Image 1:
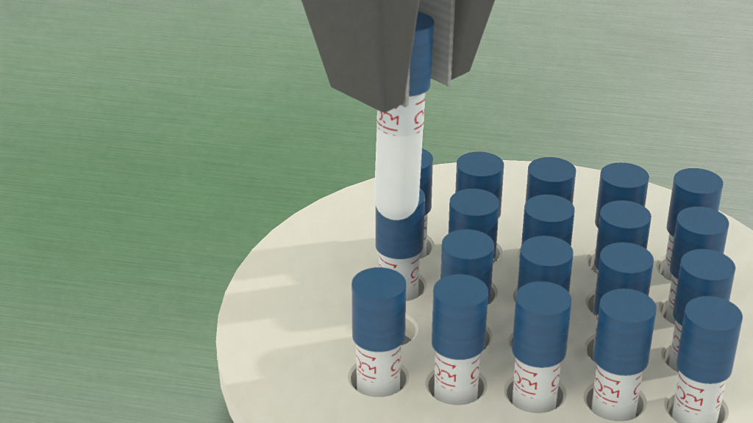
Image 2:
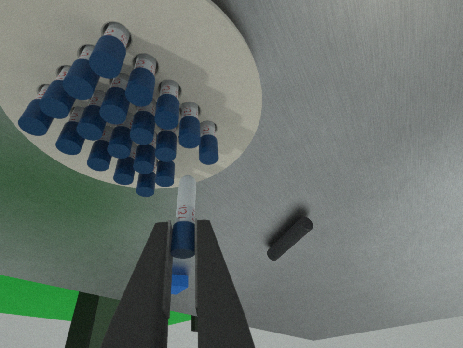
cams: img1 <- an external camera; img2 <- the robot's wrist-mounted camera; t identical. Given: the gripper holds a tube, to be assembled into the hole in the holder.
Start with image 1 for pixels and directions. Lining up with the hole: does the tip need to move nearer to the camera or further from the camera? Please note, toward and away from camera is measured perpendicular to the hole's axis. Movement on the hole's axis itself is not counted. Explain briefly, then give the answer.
Image 1: tip at x=395, y=216, hole at x=389, y=328
Image 2: tip at x=188, y=177, hole at x=186, y=140
Let g be the gap along the axis, d the offset away from image 1's camera, and s the offset to the right in image 1
s ≈ 1.0 mm
In image 1 it looks 20.3 mm out along the axis: 0.78 g + 0.62 d = 20.3
In image 2 it looks 1.1 mm across the axis (right is positive): -0.66 d - 0.75 s = 1.1
Solving: g = 28.3 mm, d = -2.8 mm
Answer: further

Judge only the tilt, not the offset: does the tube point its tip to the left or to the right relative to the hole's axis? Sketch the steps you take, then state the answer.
Tip at x=395, y=216
20 mm back along its center line: x=400, y=118
If it were straight, that would be at x=396, y=120
The difference has a component of 3.5 px to the right
At about 5.78 px/mm, that's 3.5 / 5.78 = 0.6 mm
Its tail end leans asin(0.6 / 20) = 2° that way, so its tip points to the left
Answer: left

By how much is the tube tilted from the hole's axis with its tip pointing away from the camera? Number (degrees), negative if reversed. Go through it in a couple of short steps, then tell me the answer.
Tip at x=395, y=216
20 mm back along its center line: x=400, y=118
If it were straight, that would be at x=396, y=120
The difference has a component of 1.8 px further from the camera
At about 2.82 px/mm, that's 1.8 / 2.82 = 0.6 mm
Its tail end leans asin(0.6 / 20) = 2° that way, so its tip points nearer to the camera
Answer: -2
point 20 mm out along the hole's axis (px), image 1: x=390, y=244
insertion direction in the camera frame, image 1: [0.00, 0.84, 0.55]
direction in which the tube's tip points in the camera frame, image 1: [-0.03, 0.85, 0.52]
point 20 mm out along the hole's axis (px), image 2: x=185, y=168
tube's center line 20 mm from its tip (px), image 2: x=185, y=213
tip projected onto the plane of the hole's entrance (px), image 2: x=188, y=137
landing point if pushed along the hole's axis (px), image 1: x=394, y=337

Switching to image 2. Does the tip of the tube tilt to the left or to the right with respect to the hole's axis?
right

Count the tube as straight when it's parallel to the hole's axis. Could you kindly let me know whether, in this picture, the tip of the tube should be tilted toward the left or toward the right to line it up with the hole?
The tip should be tilted toward the left.

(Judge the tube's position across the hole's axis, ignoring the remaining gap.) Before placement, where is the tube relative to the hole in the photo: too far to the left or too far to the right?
It's too far to the right.

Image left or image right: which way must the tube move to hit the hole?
Image left
